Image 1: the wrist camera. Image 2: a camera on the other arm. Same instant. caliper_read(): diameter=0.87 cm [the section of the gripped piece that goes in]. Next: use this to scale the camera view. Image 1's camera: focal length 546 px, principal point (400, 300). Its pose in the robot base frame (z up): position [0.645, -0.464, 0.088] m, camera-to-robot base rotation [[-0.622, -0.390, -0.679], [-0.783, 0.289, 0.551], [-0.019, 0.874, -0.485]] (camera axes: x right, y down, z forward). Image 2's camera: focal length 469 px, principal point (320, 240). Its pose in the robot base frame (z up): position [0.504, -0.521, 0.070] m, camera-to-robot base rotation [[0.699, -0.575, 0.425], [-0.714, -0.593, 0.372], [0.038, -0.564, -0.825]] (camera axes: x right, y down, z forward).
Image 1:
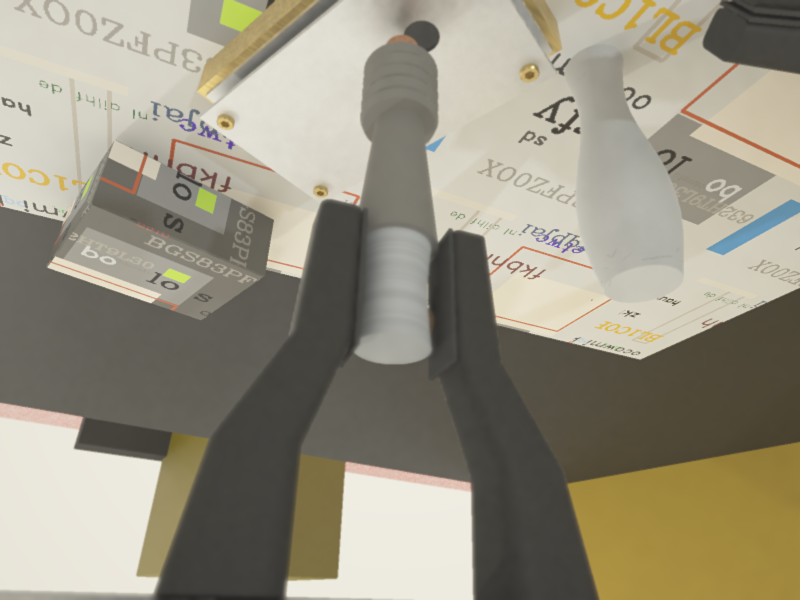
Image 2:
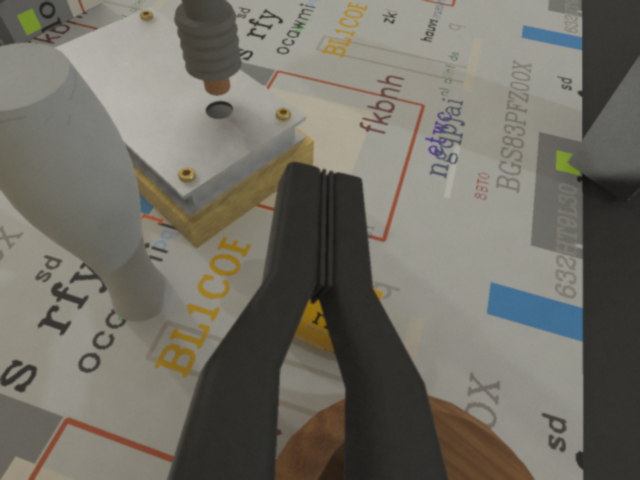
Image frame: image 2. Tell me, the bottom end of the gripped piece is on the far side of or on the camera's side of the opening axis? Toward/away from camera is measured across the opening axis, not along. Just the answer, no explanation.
Far side
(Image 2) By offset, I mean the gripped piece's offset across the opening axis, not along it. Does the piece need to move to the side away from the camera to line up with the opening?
No
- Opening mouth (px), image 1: (421, 37)
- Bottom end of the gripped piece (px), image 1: (401, 49)
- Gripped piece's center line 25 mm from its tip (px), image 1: (399, 121)
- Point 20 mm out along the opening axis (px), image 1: (421, 91)
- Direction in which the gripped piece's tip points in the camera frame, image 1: [0.02, -0.88, 0.48]
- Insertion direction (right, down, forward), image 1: [0.02, -0.87, 0.49]
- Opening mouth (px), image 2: (219, 109)
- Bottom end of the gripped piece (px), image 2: (217, 87)
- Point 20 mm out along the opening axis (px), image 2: (210, 57)
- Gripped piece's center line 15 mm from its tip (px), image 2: (210, 47)
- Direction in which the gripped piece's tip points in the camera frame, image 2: [-0.03, 0.57, 0.82]
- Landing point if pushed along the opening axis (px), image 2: (219, 100)
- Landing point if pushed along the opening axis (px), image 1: (401, 36)
